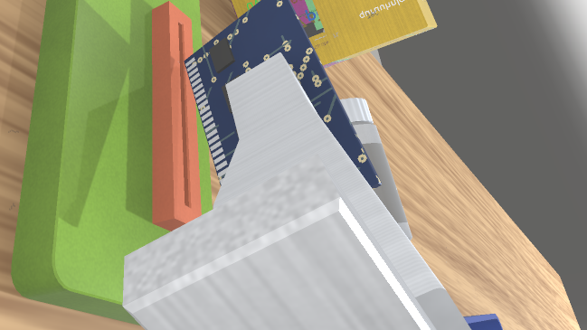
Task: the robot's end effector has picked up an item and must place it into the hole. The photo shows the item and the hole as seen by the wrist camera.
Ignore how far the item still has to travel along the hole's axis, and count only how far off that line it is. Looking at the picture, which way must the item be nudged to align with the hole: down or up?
Up

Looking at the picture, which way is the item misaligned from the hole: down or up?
Down

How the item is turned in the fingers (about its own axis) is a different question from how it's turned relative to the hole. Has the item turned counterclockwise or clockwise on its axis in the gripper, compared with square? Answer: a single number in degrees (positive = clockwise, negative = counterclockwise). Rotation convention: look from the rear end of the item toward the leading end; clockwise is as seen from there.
-26.4

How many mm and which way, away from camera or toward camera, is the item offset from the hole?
9.3 mm toward the camera.

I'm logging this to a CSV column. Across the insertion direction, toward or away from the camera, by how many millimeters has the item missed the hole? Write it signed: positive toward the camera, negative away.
9.3

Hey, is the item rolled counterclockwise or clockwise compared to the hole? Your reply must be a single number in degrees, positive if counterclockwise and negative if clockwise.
2.1

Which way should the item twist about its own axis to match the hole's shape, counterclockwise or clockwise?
clockwise
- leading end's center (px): [210, 146]
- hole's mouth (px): [184, 104]
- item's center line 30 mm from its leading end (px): [301, 85]
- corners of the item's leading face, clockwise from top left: [184, 63], [187, 65], [242, 251], [238, 250]
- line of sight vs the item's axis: 62.5 degrees
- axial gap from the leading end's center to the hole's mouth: 8.4 mm
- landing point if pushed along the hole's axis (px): [184, 154]
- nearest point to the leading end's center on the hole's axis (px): [207, 95]
